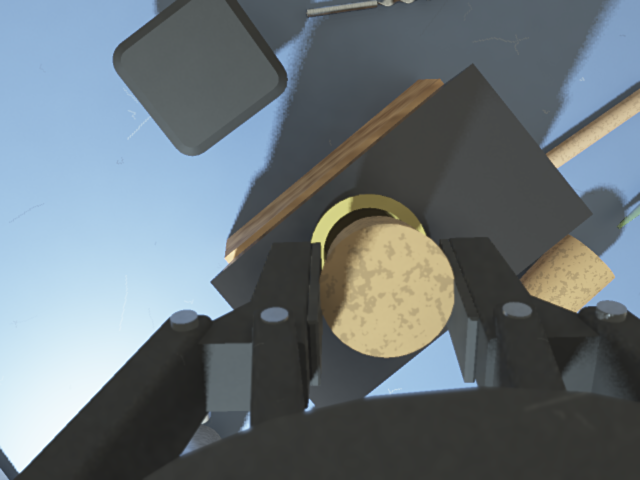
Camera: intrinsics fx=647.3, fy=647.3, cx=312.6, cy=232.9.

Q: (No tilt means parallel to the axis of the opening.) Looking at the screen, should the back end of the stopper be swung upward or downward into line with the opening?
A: upward
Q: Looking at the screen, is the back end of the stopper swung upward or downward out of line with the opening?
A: downward
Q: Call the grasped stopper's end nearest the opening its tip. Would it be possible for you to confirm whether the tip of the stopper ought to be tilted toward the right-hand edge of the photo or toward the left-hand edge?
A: It ought to be tilted toward the left-hand edge.
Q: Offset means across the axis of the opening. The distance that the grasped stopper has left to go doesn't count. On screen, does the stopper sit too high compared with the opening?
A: Yes
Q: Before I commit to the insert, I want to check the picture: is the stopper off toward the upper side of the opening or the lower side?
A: It's off toward the upper side in the picture.
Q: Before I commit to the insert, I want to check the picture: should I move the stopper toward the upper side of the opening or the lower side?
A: Move it toward the lower side in the picture.
